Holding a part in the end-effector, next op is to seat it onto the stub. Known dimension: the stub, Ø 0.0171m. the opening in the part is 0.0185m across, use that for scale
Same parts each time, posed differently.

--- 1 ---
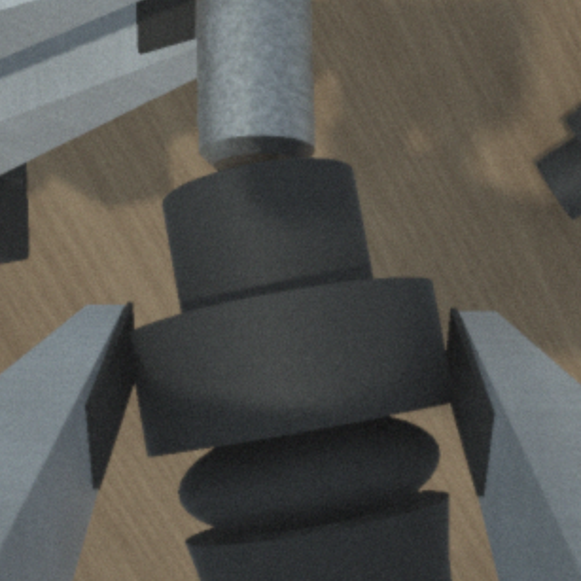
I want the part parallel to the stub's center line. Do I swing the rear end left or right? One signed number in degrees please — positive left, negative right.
9
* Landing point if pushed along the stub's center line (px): [257, 164]
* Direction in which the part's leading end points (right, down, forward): [-0.18, -0.98, 0.05]

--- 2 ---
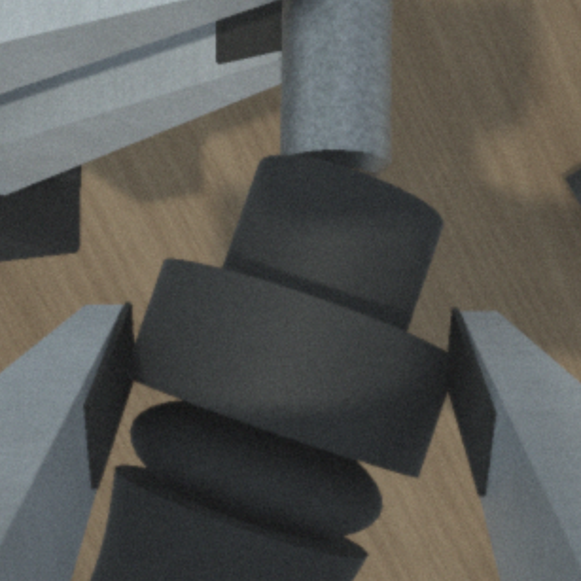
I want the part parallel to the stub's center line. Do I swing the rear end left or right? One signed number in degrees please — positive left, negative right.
-18
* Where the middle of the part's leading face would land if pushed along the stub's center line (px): [351, 163]
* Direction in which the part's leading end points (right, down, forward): [0.33, -0.94, 0.03]

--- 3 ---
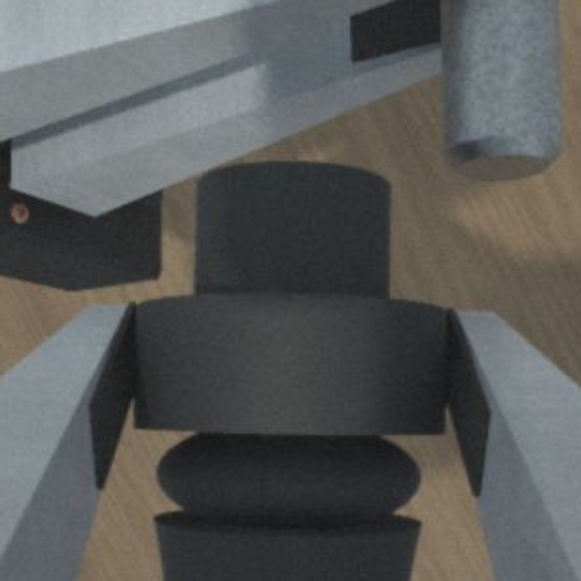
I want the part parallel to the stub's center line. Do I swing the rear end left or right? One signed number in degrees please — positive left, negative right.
-1
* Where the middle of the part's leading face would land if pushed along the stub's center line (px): [293, 169]
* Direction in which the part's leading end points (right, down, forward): [0.02, -1.00, 0.05]
